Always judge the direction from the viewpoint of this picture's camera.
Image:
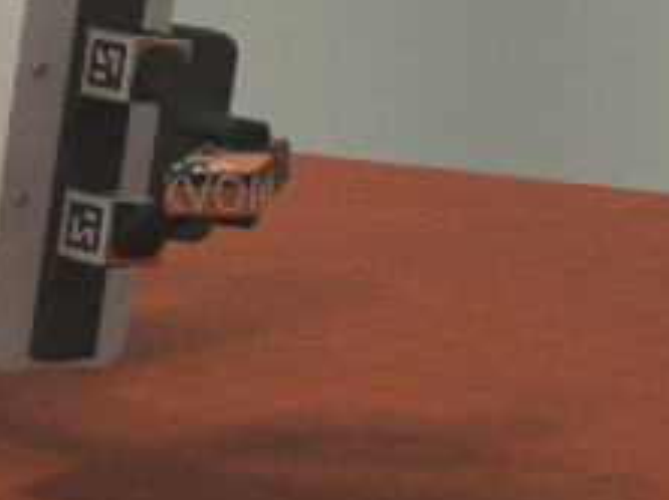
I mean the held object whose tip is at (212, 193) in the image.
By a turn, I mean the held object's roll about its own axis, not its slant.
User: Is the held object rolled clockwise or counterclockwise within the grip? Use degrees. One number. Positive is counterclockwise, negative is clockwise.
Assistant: 9
